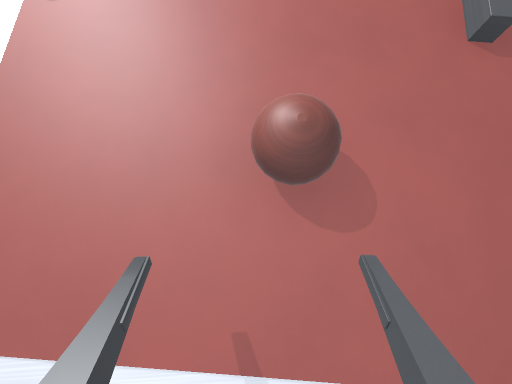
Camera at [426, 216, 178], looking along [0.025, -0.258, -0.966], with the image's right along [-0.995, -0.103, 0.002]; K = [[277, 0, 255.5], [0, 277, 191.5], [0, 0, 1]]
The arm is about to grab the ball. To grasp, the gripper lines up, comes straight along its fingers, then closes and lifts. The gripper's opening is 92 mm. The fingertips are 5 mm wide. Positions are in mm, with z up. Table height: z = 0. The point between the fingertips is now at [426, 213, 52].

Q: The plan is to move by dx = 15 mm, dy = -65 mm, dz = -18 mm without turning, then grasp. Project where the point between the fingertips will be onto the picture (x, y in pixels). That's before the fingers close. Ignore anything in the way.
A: [240, 139]

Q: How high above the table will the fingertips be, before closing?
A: 34 mm

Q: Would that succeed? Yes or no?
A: No

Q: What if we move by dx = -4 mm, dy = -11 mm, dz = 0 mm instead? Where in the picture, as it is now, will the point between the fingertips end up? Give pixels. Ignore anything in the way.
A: [267, 234]
